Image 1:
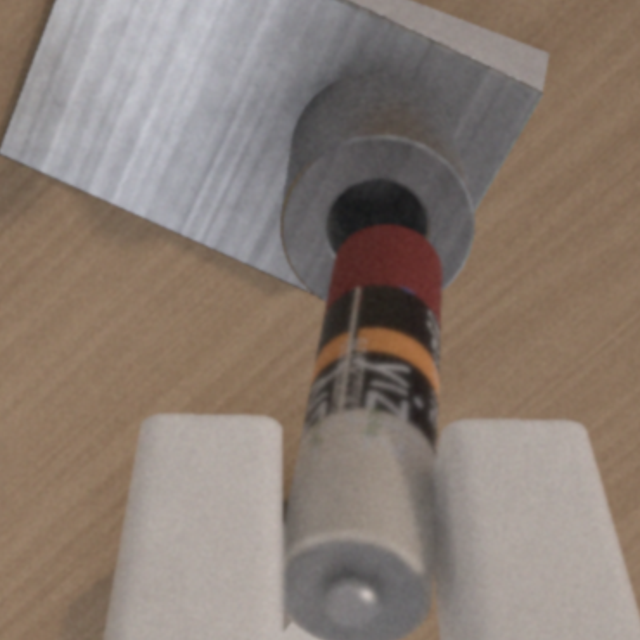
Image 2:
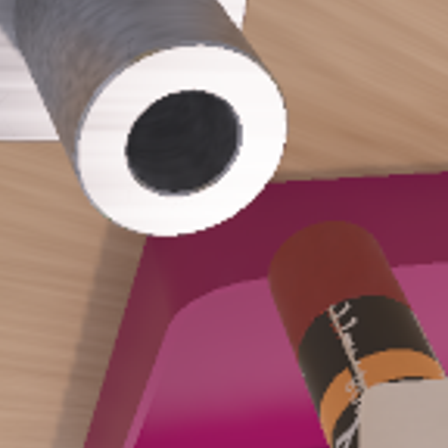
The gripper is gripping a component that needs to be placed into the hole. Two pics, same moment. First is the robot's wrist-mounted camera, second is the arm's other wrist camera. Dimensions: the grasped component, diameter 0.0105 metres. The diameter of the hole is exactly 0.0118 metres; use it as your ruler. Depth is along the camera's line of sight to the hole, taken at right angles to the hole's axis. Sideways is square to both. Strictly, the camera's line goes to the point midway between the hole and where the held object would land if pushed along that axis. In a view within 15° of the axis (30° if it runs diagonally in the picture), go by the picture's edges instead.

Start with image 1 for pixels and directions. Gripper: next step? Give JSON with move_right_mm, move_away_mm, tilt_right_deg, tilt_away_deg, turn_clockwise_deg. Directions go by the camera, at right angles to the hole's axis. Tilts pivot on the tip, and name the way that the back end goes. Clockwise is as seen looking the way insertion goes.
{"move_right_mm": -0.8, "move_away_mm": 5.3, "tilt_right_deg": 5, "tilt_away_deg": -6, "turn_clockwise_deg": 0}
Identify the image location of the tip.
[387, 271]
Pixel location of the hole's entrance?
[376, 229]
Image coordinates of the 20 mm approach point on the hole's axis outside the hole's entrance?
[380, 300]
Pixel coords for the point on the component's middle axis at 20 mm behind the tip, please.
[374, 389]
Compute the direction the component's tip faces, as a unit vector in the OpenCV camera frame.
[0.18, -0.52, 0.84]
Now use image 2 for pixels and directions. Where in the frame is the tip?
[324, 268]
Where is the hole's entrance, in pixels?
[184, 144]
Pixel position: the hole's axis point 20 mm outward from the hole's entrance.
[249, 256]
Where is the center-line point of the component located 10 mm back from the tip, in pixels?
[354, 335]
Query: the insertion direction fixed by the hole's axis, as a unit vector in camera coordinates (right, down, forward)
[-0.37, -0.62, 0.69]
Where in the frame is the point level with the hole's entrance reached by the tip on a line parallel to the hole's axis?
[234, 127]
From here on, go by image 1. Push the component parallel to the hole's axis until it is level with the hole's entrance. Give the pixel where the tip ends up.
[381, 185]
